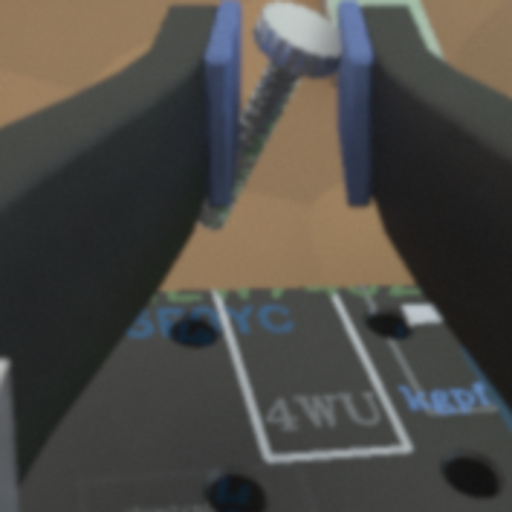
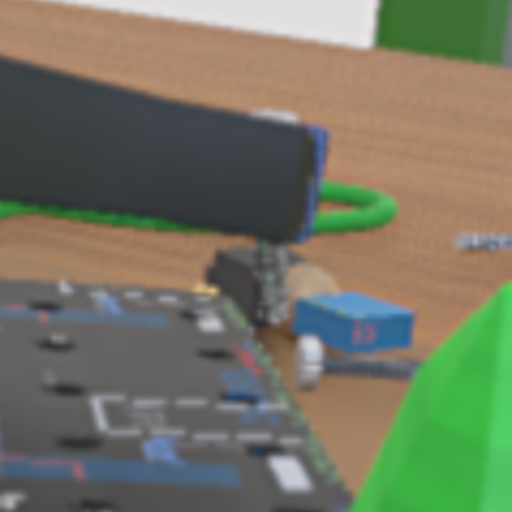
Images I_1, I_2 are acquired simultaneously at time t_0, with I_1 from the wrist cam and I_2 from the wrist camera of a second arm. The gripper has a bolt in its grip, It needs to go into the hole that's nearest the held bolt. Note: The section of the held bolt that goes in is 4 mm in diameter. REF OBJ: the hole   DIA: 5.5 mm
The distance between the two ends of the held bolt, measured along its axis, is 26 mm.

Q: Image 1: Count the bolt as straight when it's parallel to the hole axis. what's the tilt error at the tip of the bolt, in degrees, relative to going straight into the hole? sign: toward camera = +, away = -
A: -8°
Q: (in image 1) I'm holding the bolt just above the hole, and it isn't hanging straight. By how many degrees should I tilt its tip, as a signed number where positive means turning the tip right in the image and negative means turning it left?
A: 16°
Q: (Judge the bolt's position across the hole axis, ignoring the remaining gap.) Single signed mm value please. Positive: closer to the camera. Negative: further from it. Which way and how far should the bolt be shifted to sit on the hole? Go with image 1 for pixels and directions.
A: 3.7
